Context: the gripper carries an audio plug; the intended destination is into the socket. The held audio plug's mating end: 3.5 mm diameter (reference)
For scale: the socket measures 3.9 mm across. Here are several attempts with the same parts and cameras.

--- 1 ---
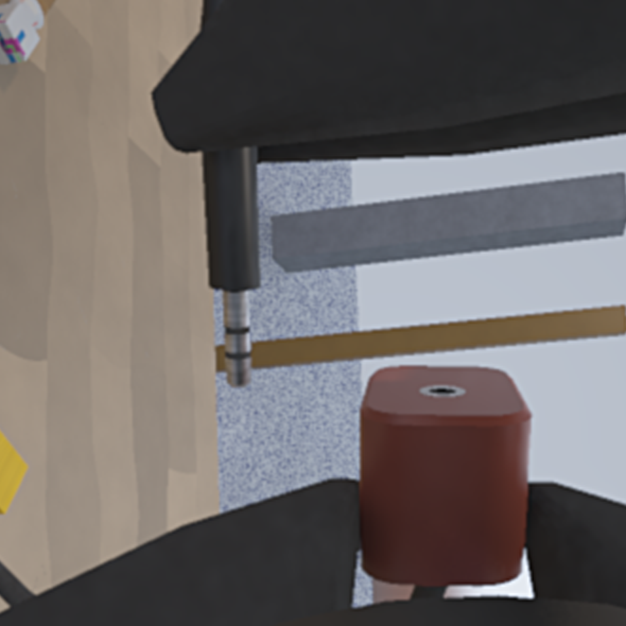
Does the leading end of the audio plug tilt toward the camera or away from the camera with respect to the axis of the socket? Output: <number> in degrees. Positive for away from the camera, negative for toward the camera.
4

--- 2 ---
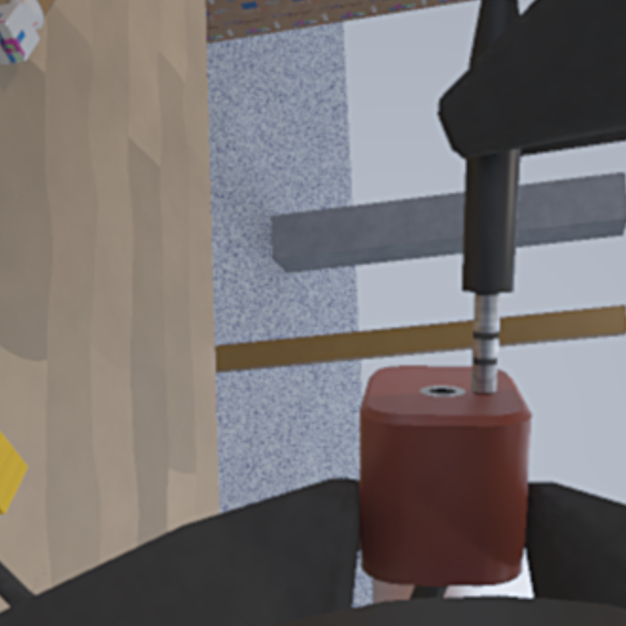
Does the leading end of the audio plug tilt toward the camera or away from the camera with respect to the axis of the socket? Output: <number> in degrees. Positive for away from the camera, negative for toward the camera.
0

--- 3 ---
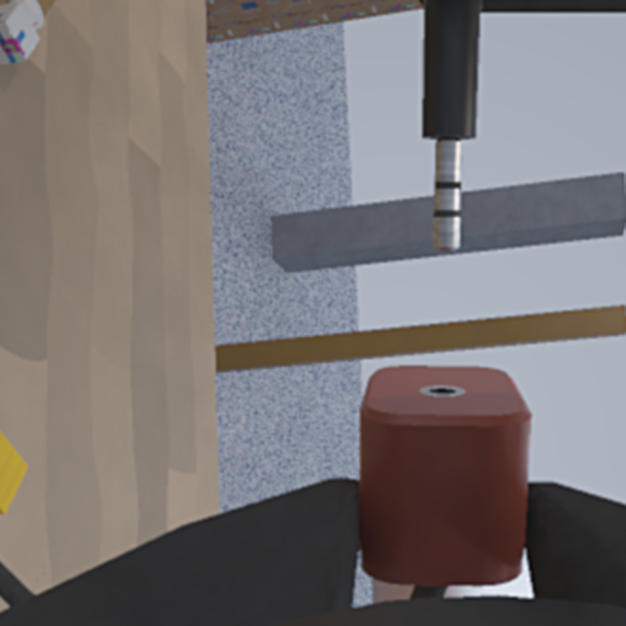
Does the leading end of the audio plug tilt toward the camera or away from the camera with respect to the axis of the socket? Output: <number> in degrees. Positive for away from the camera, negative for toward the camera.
0

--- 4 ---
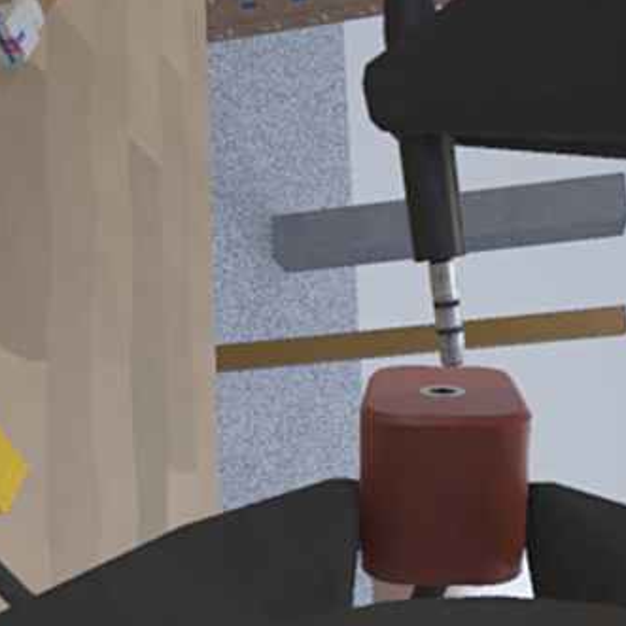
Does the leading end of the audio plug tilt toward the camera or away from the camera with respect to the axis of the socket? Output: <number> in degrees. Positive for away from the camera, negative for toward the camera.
0

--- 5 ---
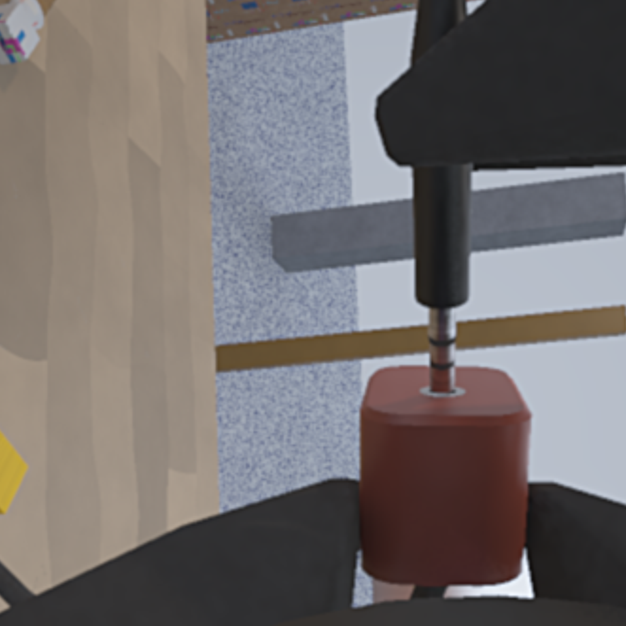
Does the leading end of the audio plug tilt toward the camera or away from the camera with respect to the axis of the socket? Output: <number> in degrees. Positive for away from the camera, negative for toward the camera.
20

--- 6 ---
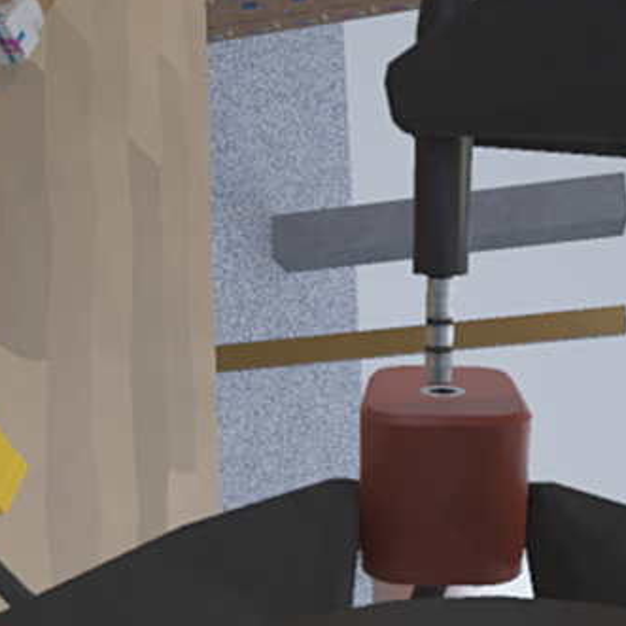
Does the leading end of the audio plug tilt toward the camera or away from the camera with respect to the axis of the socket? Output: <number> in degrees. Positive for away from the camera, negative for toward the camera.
0

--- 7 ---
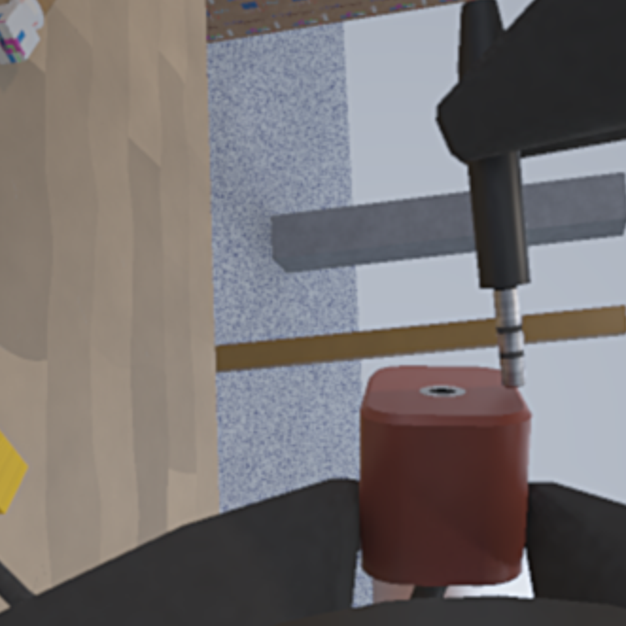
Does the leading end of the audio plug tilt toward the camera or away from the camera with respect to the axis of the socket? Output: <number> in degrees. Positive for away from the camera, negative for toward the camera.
-1

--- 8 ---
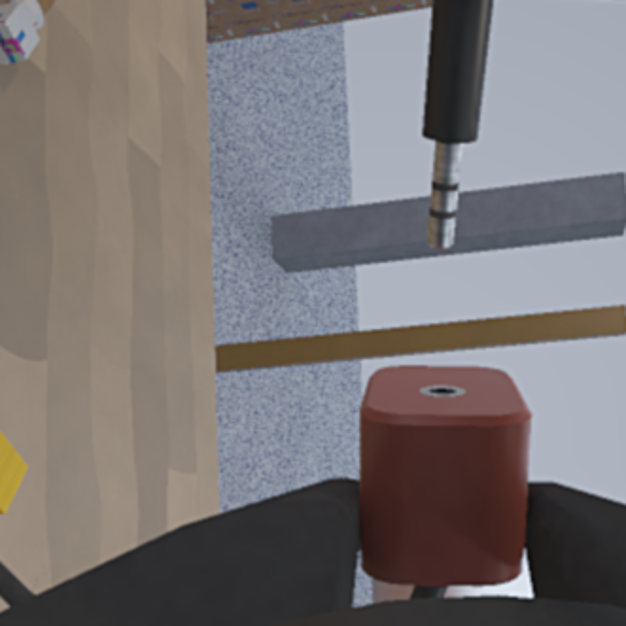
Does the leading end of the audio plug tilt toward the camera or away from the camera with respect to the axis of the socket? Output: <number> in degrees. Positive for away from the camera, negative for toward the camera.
17
